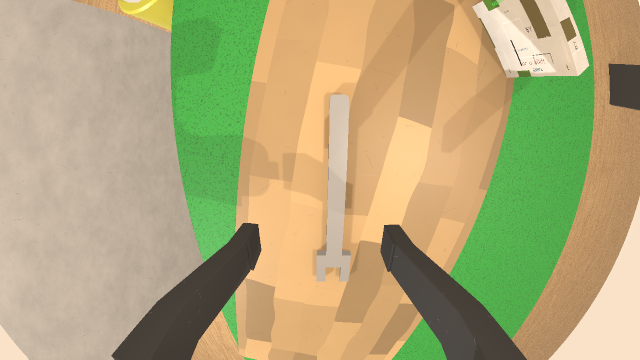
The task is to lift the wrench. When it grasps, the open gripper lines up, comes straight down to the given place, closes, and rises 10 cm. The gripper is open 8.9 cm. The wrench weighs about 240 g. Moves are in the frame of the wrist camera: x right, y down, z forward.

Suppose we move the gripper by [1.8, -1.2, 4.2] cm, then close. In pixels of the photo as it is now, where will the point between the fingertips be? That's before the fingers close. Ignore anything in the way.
[340, 213]

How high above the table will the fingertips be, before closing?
1.5 cm

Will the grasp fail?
Yes.
